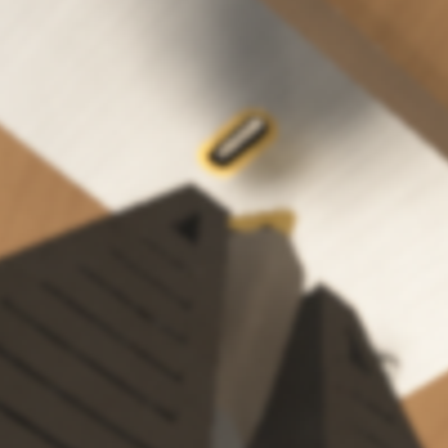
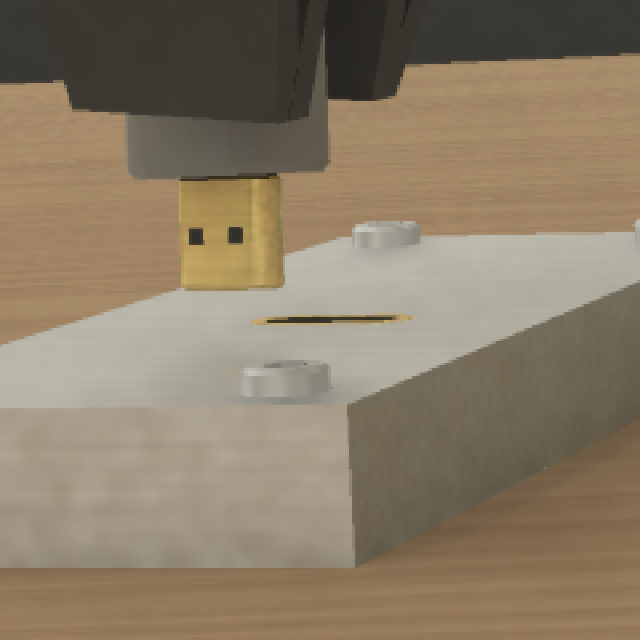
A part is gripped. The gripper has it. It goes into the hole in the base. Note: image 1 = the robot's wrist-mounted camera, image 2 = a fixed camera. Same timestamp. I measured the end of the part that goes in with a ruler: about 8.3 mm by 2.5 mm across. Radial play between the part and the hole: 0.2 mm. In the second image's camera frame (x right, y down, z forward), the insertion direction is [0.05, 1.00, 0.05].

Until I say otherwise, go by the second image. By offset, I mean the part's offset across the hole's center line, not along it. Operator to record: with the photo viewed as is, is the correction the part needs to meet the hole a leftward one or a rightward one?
Rightward
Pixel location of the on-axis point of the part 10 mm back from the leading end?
[226, 126]
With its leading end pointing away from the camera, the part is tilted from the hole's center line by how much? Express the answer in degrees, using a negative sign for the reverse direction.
-4.6
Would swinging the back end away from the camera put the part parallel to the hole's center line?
No
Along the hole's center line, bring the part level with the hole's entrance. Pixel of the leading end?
[235, 335]
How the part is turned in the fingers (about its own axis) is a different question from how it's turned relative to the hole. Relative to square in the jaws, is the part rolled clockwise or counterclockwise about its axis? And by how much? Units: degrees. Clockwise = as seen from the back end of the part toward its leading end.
28.0 deg clockwise
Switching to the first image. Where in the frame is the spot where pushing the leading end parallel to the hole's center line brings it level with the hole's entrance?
[266, 202]
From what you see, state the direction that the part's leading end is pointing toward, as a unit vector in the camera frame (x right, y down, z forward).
[0.13, -0.61, 0.79]
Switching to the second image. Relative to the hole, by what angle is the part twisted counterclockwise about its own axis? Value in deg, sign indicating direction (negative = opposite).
-28.0
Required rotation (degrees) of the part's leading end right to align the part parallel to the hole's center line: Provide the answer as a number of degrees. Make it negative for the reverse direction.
0.5
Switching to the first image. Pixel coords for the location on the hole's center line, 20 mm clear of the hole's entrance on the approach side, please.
[195, 273]
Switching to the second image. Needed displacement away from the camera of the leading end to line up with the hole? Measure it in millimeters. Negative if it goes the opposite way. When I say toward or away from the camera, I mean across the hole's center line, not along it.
5.5
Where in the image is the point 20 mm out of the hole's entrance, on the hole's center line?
[316, 1]
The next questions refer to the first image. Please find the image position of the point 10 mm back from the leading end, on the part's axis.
[237, 280]
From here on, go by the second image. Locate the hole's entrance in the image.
[332, 319]
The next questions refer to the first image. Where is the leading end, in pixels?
[262, 219]
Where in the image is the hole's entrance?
[237, 143]
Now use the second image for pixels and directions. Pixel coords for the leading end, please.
[233, 289]
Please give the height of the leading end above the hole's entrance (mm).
2.8
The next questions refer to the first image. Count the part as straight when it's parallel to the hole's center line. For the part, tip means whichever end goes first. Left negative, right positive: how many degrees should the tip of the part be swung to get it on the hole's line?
-4.5°
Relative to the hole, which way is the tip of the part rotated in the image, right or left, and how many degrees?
Right, 4.5 degrees
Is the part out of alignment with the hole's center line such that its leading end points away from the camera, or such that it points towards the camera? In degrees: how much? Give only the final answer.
1.0 deg away
